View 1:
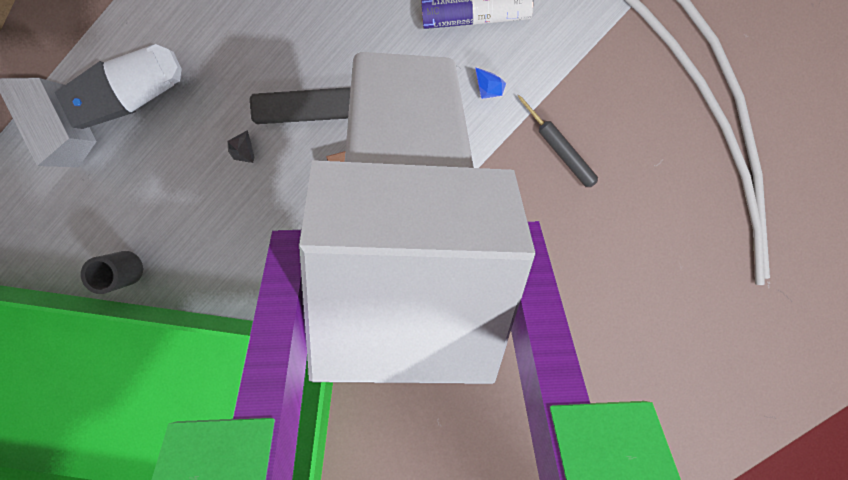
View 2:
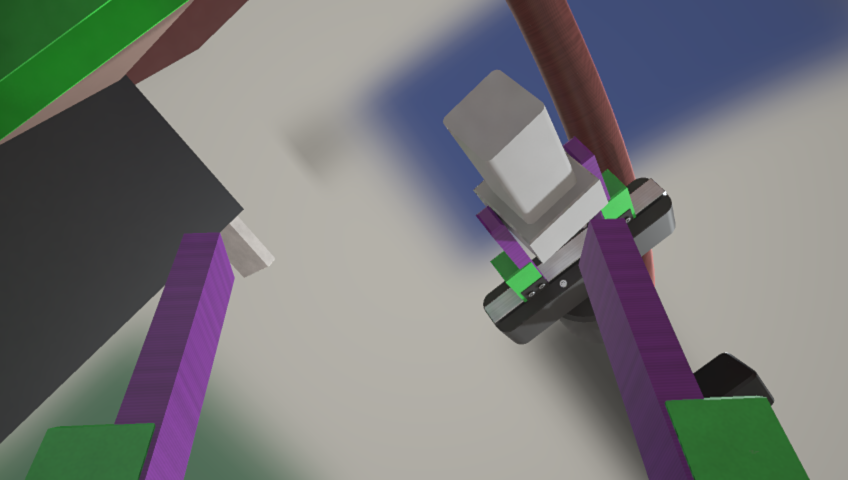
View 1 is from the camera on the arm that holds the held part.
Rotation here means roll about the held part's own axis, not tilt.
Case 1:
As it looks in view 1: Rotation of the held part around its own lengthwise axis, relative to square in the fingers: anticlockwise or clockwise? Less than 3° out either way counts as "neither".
Clockwise
